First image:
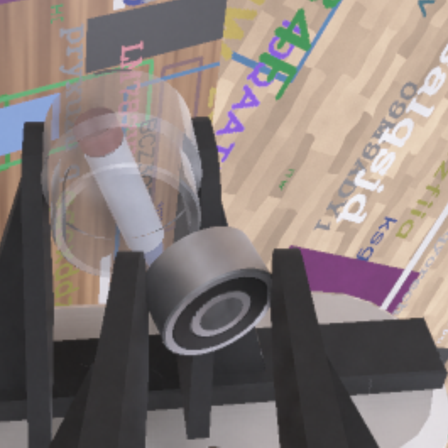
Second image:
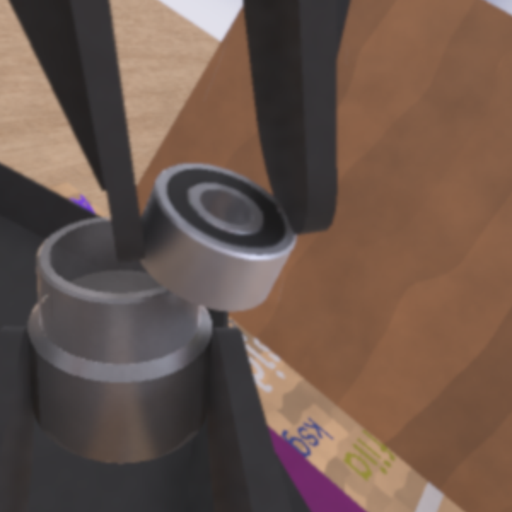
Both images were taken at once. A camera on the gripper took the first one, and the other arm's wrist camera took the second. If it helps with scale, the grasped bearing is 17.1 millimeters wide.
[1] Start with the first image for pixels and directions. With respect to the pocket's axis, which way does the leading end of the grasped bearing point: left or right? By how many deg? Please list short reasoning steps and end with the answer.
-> Leading end at (197, 269)
10 mm back along its center line: (228, 326)
If it were straight, that would be at (207, 324)
The difference has a component of 21.4 px right
At about 7.55 px/mm, that's 21.4 / 7.55 = 2.8 mm
Its rear end leans asin(2.8 / 10) = 16° that way, so its leading end points left
Answer: left, 16°
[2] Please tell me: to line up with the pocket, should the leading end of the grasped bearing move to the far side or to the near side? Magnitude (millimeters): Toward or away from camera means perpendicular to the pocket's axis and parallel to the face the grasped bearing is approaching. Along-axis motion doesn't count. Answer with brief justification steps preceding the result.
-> The first image: leading end at (197, 269), pocket at (126, 225)
The second image: leading end at (202, 258), pocket at (119, 253)
Let g be the gap along the axis, d the offset away from the first image's camera, and s the offset to the right in the first image
s ≈ 8.9 mm
In the first image it looks 7.2 mm out along the axis: 0.66 g + 0.75 d - 0.04 s = 7.2
In the second image it looks -0.6 mm out along the axis: 0.86 g - 0.5 d + 0.07 s = -0.6
Solving: g = 2.9 mm, d = 7.5 mm
Answer: near side, 7.5 mm
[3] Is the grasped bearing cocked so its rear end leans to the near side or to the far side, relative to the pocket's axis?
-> far side
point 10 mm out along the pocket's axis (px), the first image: (131, 277)
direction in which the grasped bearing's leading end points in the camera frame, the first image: [-0.41, -0.57, 0.71]
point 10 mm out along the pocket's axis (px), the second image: (118, 182)
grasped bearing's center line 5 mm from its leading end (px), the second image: (217, 226)
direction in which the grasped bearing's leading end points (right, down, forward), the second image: [-0.29, 0.83, 0.49]
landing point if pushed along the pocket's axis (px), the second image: (201, 280)
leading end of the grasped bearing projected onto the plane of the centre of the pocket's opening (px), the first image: (194, 254)
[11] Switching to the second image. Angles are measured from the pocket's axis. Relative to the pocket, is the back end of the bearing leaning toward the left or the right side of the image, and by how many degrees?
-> Toward the right side, 18 degrees
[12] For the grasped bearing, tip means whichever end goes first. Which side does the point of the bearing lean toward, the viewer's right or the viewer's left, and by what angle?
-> The viewer's left, 18°
